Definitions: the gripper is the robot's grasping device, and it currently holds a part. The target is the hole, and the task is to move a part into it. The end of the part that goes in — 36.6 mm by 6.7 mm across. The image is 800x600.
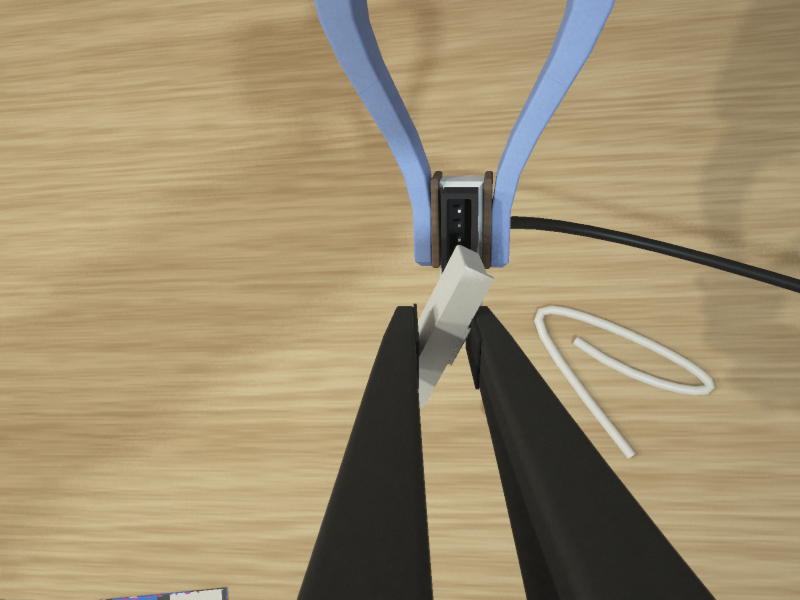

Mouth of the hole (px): (458, 263)
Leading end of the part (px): (438, 306)
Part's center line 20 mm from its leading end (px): (443, 335)
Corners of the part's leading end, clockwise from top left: (457, 243), (479, 253), (420, 363), (399, 355)
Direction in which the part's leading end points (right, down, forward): [0.00, -0.35, 0.94]
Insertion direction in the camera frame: [0.16, -0.35, 0.92]
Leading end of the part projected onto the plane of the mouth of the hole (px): (441, 295)
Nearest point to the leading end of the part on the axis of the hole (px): (456, 272)
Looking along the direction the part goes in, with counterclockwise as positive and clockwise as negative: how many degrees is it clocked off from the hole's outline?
-27°
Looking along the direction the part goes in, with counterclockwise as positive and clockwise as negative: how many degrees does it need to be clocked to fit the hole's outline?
27°
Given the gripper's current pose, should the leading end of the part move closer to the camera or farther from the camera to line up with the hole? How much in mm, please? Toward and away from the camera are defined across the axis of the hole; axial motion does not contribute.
Closer, 10.8 mm
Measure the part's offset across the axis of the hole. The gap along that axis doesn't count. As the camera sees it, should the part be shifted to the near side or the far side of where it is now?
the near side
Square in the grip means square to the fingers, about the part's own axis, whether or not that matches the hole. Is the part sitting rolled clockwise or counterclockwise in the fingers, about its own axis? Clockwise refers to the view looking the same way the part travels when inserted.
Clockwise
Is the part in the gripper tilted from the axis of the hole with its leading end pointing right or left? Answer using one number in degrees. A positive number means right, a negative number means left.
-9
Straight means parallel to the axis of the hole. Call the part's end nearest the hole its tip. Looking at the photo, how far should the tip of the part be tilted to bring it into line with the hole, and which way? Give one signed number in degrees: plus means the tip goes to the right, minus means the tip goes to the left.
9°
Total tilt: 9 degrees
